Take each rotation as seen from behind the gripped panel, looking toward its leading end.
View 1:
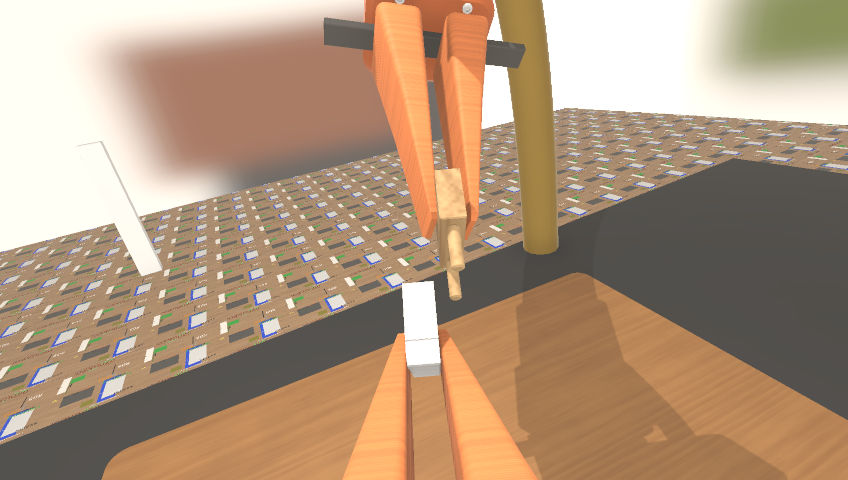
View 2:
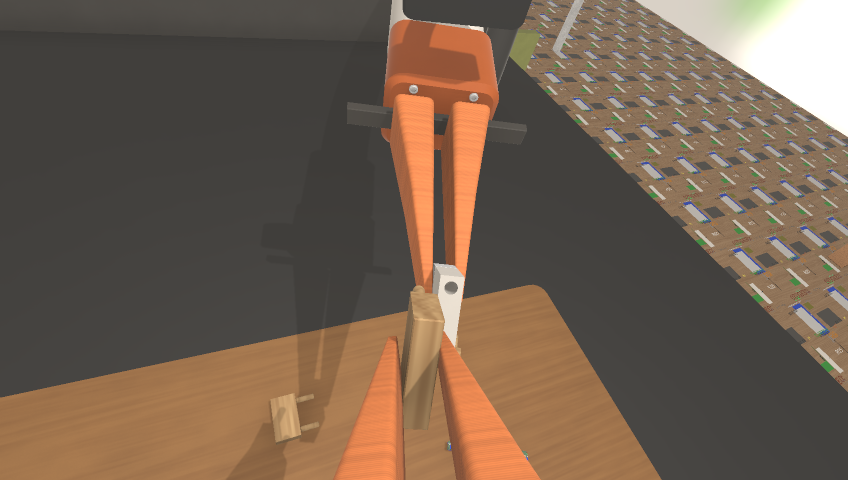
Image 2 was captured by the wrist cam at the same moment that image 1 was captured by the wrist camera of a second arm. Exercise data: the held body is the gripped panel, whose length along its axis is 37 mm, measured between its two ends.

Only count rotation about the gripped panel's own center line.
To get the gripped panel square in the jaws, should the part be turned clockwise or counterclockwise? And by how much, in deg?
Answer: 12 deg counterclockwise
